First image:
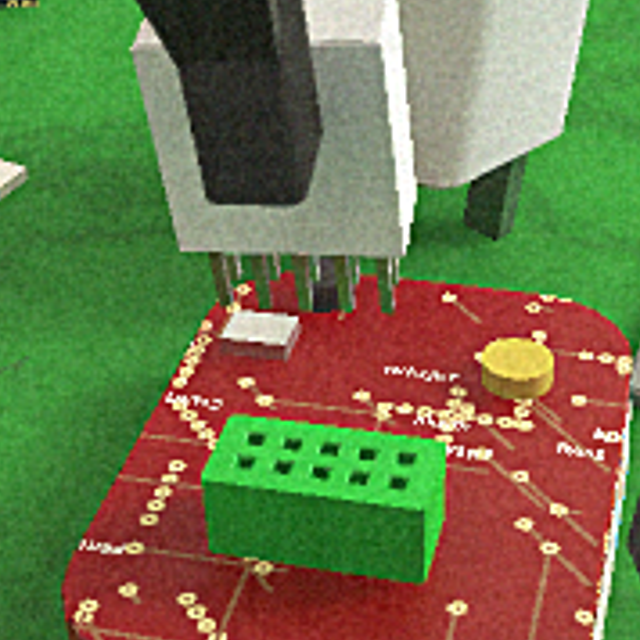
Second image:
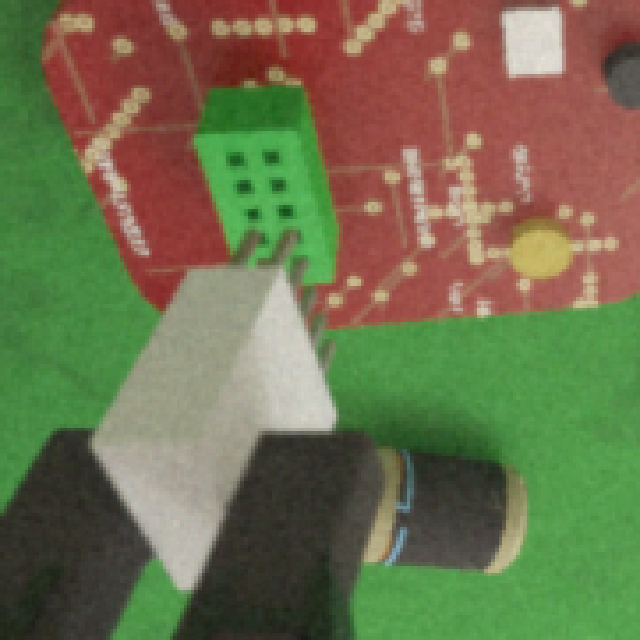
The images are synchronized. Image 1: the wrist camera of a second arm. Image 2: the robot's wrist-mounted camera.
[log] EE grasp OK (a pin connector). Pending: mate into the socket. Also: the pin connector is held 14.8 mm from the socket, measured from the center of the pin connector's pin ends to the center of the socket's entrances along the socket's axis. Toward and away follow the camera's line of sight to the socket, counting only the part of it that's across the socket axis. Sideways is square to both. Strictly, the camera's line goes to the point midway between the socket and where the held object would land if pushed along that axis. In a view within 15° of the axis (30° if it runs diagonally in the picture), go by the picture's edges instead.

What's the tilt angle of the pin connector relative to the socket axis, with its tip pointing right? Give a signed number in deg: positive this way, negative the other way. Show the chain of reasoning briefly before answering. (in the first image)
Tip at (310, 292)
10 mm back along its center line: (295, 202)
If it were straight, that would be at (304, 189)
The difference has a component of 9.3 px left
At about 12.23 px/mm, that's 9.3 / 12.23 = 0.8 mm
Its rear end leans asin(0.8 / 10) = 5° that way, so its tip points right
Answer: +5
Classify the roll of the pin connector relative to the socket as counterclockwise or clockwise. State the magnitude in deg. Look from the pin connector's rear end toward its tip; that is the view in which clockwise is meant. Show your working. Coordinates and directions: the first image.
Across its tip, its midline runs from (225, 289) to (396, 295)
Matched to the socket, that would run from (226, 285) to (395, 299)
So it's rolled about 4° counterclockwise
Answer: Counterclockwise, 4°
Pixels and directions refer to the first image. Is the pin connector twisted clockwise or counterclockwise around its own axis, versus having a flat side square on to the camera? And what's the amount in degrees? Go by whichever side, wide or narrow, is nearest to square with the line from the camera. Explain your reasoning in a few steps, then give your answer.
Across its tip, its midline runs from (225, 289) to (396, 295)
Square to the camera, that would run from (223, 305) to (396, 279)
So it's rolled about 15° clockwise
Answer: Clockwise, 15°
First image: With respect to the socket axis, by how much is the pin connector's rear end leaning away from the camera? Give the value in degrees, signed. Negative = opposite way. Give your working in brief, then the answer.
Tip at (310, 292)
10 mm back along its center line: (295, 202)
If it were straight, that would be at (304, 189)
The difference has a component of 10.6 px closer to the camera
At about 5.68 px/mm, that's 10.6 / 5.68 = 1.9 mm
Its rear end leans asin(1.9 / 10) = 11° that way, so its tip points farther from the camera
Answer: -11
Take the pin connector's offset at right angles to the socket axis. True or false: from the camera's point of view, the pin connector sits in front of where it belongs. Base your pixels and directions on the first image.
False
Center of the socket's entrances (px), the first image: (324, 459)
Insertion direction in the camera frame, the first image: [0.12, 0.73, 0.67]
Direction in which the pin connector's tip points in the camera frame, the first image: [0.21, 0.59, 0.78]
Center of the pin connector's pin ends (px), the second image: (293, 290)
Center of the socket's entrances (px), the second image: (268, 213)
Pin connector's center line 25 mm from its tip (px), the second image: (201, 491)
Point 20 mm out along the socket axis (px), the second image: (246, 344)
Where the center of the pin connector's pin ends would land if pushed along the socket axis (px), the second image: (306, 197)
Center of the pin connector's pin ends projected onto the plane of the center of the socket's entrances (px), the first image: (316, 429)
